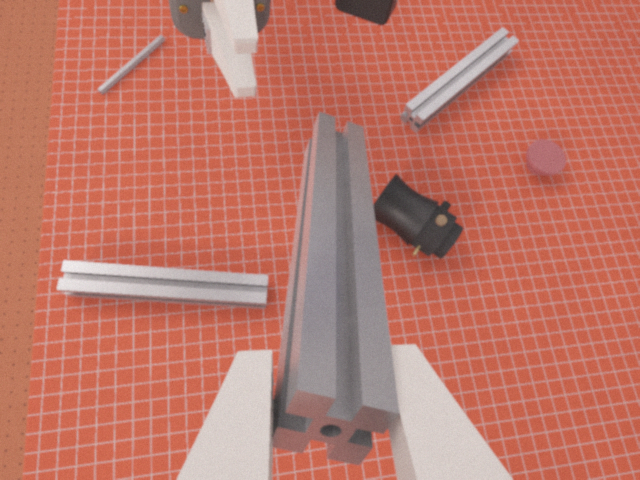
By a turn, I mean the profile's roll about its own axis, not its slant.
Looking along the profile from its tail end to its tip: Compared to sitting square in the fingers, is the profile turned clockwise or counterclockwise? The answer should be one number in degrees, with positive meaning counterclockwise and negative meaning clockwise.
-18
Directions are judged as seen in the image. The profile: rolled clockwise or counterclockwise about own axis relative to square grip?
clockwise
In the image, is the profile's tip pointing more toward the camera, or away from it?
away
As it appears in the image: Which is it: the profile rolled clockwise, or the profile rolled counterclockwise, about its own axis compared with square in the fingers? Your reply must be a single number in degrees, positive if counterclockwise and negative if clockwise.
-18
